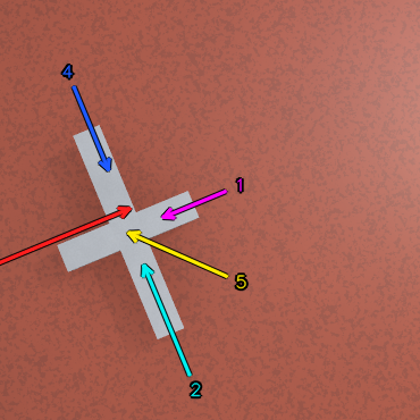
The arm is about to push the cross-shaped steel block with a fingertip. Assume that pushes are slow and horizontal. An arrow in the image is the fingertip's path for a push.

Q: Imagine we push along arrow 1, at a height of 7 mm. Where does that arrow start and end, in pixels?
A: From [225, 191] to [163, 217]

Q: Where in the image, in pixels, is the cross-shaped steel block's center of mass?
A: [128, 232]

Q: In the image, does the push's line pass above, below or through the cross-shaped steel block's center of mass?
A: Through it

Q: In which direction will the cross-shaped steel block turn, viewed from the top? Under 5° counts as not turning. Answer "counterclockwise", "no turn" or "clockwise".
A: no turn
